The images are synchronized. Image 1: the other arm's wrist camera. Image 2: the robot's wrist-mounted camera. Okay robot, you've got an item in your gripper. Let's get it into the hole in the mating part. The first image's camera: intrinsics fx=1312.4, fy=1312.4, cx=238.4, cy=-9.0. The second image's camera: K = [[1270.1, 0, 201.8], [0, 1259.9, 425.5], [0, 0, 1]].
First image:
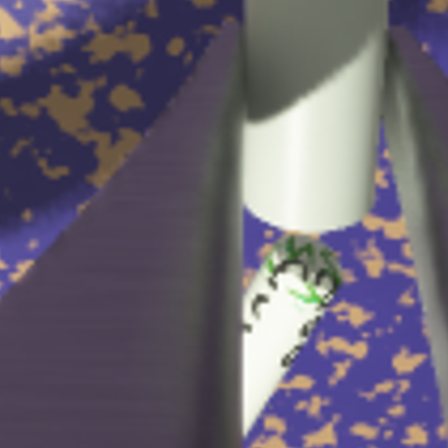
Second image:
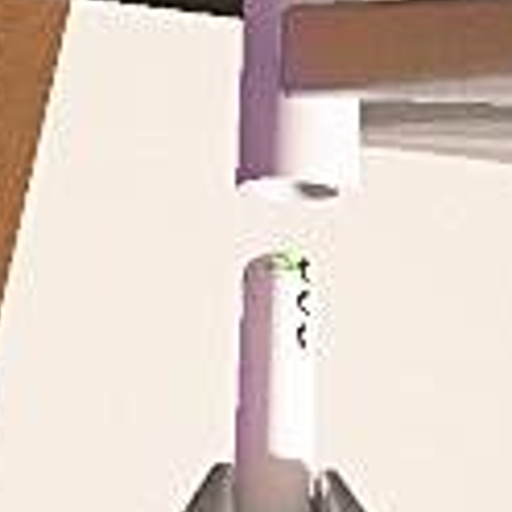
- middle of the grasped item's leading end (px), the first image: (313,254)
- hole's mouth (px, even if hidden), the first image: (307,193)
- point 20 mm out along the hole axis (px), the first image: (299,356)
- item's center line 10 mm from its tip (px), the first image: (270,325)
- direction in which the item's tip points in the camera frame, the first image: [0.43, -0.81, -0.39]
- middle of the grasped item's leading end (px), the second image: (279,267)
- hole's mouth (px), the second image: (295,191)
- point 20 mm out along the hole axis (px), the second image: (288,374)
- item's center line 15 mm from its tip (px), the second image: (275,386)
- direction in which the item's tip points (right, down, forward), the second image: [0.05, -0.89, 0.45]
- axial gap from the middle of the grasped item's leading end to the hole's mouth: 8.2 mm
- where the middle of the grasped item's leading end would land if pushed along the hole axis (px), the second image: (282,193)
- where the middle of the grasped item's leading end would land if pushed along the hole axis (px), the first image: (317,186)
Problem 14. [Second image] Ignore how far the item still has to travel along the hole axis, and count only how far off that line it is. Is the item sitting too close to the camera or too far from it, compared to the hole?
Too far
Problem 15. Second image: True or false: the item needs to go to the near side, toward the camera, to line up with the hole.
True
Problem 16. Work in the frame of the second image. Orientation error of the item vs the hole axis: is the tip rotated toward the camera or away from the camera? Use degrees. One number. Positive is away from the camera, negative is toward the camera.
24.4
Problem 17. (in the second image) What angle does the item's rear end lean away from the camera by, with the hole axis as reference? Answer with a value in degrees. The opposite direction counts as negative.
-24.4
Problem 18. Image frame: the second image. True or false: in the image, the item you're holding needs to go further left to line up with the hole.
False
